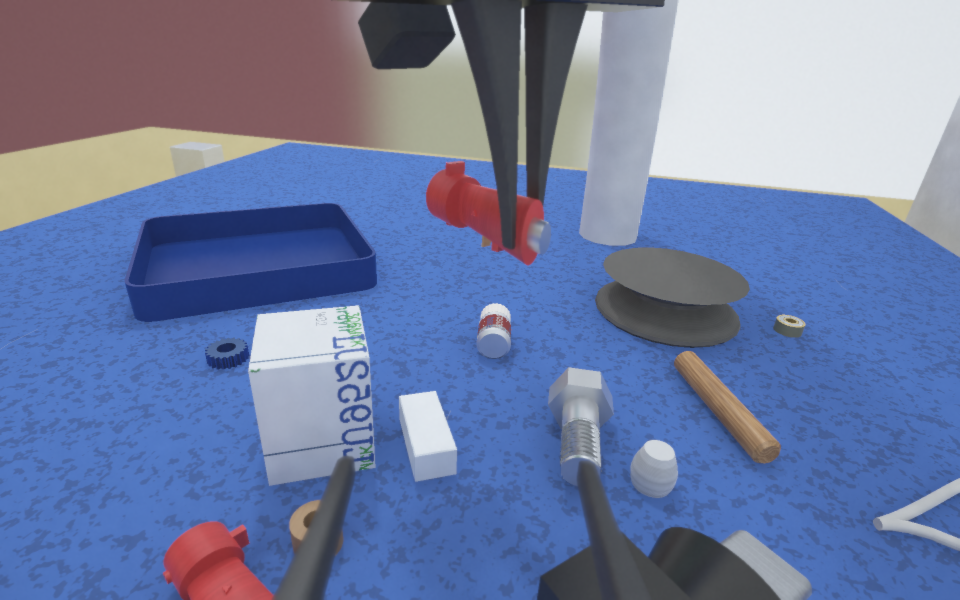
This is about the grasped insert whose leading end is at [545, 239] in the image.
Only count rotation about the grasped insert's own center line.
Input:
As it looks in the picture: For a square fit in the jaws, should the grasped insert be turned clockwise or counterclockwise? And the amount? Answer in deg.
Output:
counterclockwise, 2°
